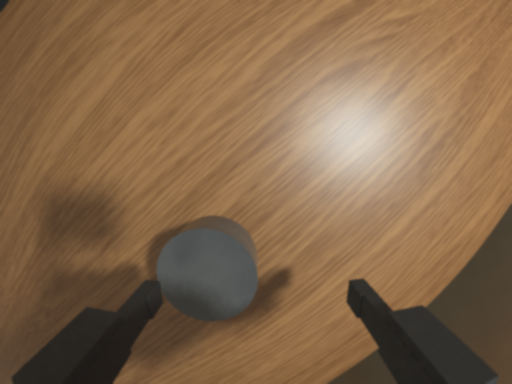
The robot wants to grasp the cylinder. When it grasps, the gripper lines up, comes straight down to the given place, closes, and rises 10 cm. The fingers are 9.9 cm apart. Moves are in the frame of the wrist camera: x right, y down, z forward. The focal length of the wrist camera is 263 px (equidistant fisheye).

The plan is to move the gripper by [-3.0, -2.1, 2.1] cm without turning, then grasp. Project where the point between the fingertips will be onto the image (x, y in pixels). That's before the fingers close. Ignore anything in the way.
[202, 247]

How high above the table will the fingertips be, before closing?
4.1 cm

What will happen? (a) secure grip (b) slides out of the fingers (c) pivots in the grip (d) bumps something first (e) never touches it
e

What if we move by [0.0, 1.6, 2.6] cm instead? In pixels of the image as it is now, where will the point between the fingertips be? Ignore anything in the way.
[254, 302]

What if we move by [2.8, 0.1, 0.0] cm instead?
[307, 296]
